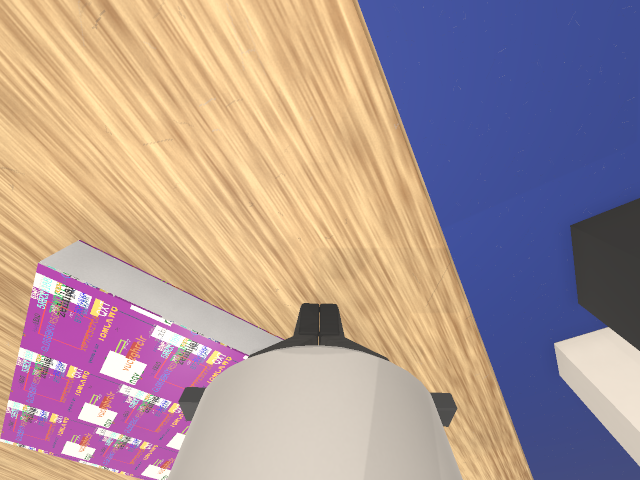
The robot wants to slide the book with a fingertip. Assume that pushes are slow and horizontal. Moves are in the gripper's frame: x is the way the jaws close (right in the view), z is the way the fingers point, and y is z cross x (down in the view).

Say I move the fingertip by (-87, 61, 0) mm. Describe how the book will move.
It slides along with almost no turn.

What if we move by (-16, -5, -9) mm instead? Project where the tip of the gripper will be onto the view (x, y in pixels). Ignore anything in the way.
(285, 317)

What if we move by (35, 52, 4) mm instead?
(373, 370)

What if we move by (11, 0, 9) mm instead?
(339, 301)
